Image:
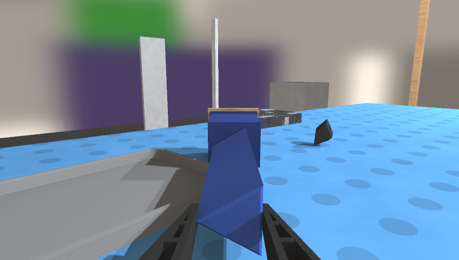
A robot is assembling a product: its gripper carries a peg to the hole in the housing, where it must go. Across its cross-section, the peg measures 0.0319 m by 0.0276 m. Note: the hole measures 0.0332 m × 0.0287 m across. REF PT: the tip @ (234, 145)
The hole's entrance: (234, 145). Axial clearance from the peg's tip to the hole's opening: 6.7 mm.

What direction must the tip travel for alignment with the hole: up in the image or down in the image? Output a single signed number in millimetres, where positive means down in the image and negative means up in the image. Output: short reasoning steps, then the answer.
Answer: Tip at (234, 145), hole at (234, 145)
Gap along the axis ≈ 6.7 mm
Pushed straight in, it lands at (234, 143)
Its miss has a component of 1.6 px up in the image
Scale that way ≈ 1.09 px/mm
Offset = 1.6 / 1.09 = 1.5 mm
Answer: +1.5
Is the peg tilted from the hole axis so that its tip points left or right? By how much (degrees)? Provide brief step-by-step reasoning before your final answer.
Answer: Tip at (234, 145)
50 mm back along its center line: (235, 162)
If it were straight, that would be at (235, 162)
The difference has a component of 0.0 px right
At about 1.45 px/mm, that's 0.0 / 1.45 = 0.0 mm
Its tail end leans asin(0.0 / 50) = 0° that way
Answer: 0 degrees
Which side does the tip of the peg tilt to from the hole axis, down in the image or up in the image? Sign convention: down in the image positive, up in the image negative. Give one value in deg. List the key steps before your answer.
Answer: Tip at (234, 145)
50 mm back along its center line: (235, 162)
If it were straight, that would be at (235, 162)
The difference has a component of 0.0 px up in the image
At about 1.39 px/mm, that's 0.0 / 1.39 = 0.0 mm
Its tail end leans asin(0.0 / 50) = 0° that way
Answer: 0
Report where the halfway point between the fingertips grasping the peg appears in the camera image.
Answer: (229, 209)
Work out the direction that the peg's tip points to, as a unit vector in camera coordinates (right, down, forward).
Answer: [0.00, -0.19, 0.98]
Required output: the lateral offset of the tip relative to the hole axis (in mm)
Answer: 1.5 mm
